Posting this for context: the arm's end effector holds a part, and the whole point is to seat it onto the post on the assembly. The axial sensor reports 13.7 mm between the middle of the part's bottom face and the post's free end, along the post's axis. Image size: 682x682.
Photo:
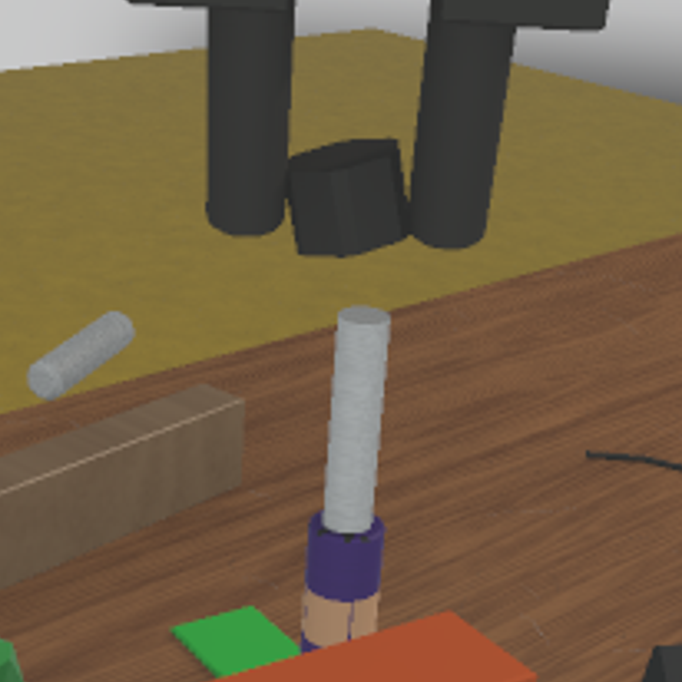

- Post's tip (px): (364, 315)
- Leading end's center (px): (354, 239)
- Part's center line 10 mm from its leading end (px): (344, 178)
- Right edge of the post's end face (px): (390, 317)
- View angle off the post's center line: 70.4°
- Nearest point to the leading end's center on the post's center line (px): (370, 235)
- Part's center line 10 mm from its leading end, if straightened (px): (359, 177)
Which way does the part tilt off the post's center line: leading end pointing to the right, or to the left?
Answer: Right
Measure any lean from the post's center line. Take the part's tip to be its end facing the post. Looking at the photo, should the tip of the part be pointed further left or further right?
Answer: It should be pointed further left.
